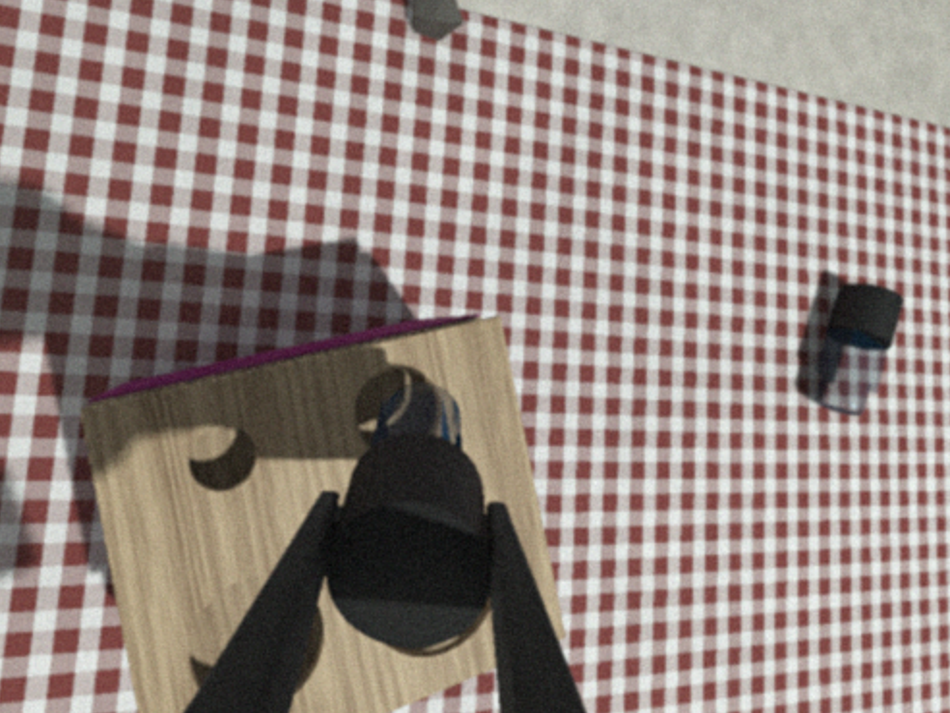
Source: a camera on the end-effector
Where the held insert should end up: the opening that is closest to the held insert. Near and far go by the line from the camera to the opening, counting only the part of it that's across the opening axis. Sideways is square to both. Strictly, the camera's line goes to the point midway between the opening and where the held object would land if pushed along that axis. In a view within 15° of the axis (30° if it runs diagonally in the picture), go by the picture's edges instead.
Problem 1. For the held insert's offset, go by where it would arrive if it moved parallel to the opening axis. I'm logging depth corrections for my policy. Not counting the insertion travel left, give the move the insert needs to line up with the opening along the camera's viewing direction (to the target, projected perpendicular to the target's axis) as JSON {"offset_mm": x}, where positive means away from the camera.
{"offset_mm": -5.7}

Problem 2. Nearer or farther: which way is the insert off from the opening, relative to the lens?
Farther

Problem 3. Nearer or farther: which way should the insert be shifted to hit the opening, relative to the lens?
Nearer

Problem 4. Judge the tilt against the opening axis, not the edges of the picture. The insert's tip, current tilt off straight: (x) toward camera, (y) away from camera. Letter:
y

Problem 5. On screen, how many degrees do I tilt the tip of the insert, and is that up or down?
24°, down
